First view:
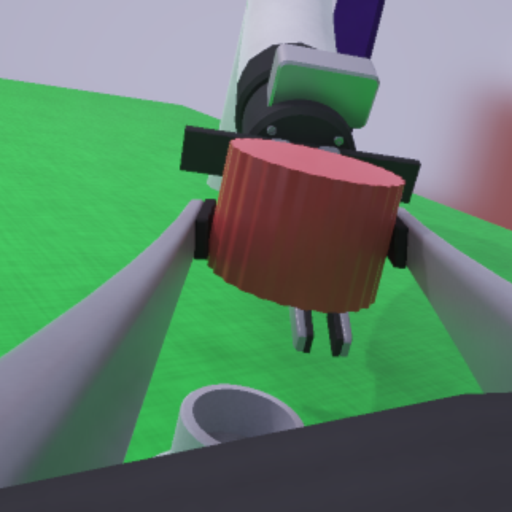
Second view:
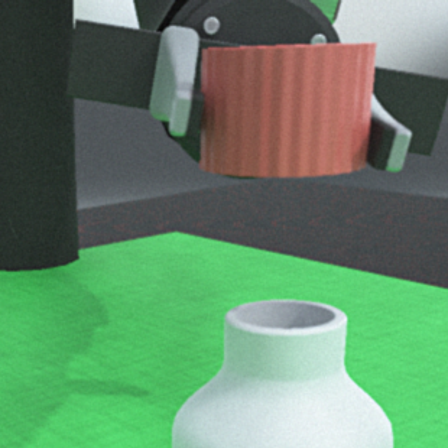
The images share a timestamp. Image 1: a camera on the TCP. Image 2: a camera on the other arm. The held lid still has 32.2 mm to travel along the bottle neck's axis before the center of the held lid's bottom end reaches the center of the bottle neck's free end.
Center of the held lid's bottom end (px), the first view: [290, 274]
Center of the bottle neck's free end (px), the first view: [244, 418]
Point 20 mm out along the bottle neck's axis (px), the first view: [266, 327]
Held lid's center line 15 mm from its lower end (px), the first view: [306, 201]
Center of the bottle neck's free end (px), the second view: [285, 314]
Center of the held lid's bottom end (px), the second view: [281, 166]
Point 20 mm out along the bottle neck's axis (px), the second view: [288, 224]
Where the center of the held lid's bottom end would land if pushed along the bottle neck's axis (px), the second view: [276, 313]
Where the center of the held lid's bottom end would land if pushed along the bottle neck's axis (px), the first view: [253, 423]
